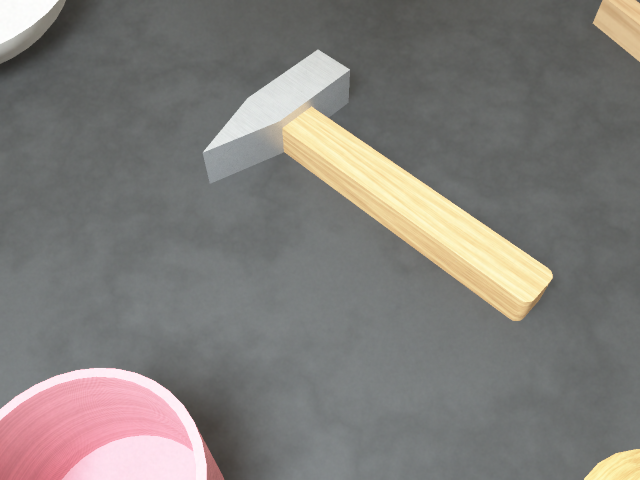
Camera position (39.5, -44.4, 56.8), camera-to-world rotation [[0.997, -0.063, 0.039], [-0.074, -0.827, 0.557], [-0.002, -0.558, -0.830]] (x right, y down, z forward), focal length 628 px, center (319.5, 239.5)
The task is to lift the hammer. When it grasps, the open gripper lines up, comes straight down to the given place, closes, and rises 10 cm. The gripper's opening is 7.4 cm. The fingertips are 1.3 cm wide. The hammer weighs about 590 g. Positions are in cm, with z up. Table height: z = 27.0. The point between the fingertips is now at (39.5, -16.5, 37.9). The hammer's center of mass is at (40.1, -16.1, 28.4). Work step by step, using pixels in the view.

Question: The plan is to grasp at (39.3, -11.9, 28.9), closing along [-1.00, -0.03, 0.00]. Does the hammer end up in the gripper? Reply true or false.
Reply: Open fingertips: (224, 72) and (336, 64)
Their height above the table: 1.9 cm
Way in: clear.
The fingers overlap it by 1.0 cm from their tips.
They meet a corner or a slope.
That's too steep for friction to hold.
Answer: false
